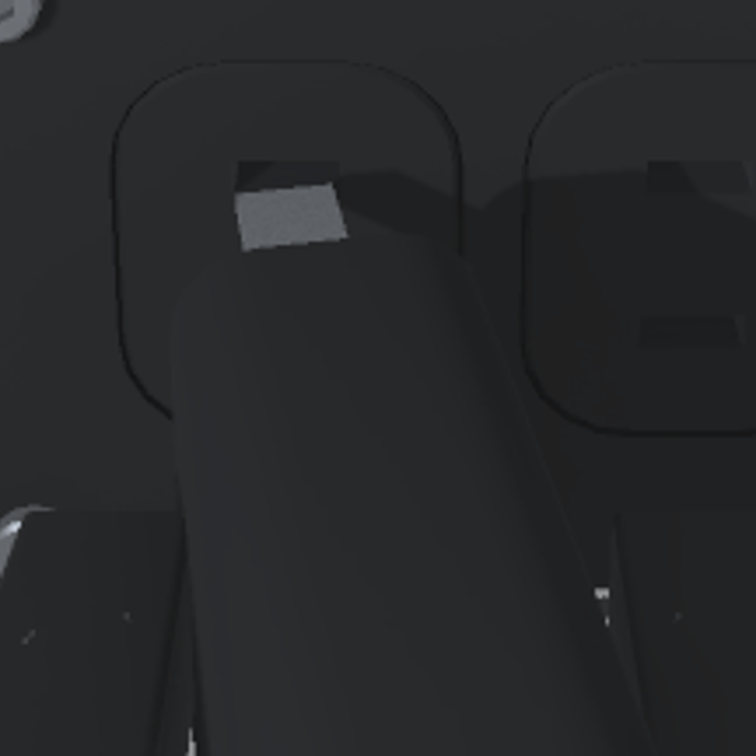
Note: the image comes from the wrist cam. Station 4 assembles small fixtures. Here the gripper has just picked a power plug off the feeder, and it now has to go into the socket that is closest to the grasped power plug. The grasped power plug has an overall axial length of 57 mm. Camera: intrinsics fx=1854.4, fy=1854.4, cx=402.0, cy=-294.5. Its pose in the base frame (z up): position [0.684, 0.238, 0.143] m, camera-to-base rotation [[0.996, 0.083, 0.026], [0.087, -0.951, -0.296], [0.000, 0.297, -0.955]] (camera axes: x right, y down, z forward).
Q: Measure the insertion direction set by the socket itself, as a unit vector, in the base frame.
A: [0.00, 0.00, -1.00]
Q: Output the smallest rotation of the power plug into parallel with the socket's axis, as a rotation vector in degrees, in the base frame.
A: [1, -11, 0]
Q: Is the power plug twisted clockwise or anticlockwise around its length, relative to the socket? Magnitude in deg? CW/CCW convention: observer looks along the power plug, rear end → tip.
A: 0 deg
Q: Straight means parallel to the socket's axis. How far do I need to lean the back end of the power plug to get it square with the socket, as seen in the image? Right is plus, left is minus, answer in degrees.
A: -11°
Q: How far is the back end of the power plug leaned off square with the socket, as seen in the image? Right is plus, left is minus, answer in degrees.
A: 11°
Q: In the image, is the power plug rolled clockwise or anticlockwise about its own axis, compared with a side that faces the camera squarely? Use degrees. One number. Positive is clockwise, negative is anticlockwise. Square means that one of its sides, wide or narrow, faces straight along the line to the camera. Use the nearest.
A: 10
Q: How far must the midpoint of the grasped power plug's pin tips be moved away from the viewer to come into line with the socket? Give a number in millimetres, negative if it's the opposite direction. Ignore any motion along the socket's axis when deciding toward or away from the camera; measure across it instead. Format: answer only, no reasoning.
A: 2.6
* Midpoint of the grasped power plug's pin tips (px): (285,279)
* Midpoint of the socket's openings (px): (288,256)
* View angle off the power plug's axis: 35 deg
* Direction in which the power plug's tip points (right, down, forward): [-0.19, -0.29, 0.94]
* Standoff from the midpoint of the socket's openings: 6.5 mm
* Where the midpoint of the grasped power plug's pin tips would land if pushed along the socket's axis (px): (291,224)
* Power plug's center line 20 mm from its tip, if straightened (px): (264,489)
